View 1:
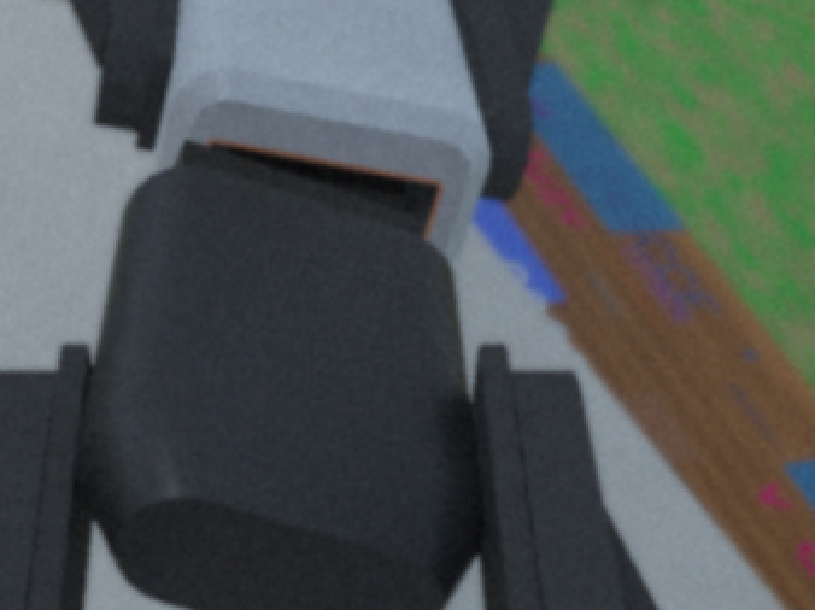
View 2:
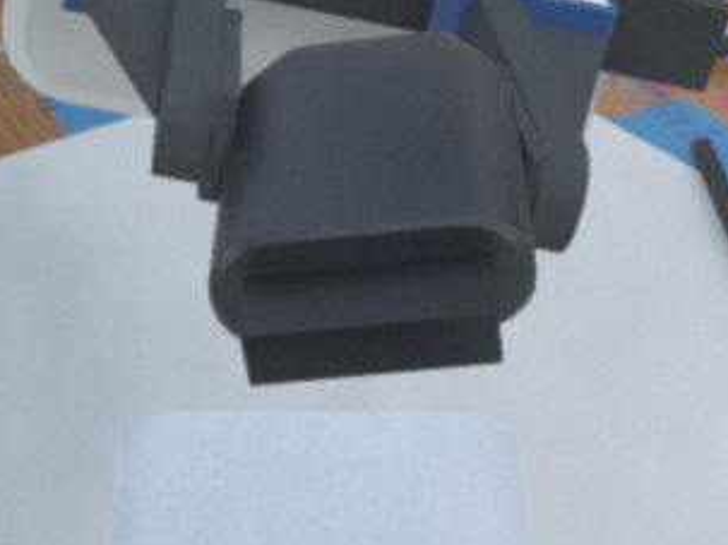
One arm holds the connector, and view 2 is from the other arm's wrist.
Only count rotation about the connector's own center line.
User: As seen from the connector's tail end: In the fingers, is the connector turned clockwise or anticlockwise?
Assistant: Clockwise
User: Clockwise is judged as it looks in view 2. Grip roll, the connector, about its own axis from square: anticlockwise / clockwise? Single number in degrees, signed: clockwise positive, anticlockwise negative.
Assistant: -21
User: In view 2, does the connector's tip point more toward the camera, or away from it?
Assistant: Toward
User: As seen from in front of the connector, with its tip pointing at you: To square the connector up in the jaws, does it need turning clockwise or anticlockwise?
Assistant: Clockwise
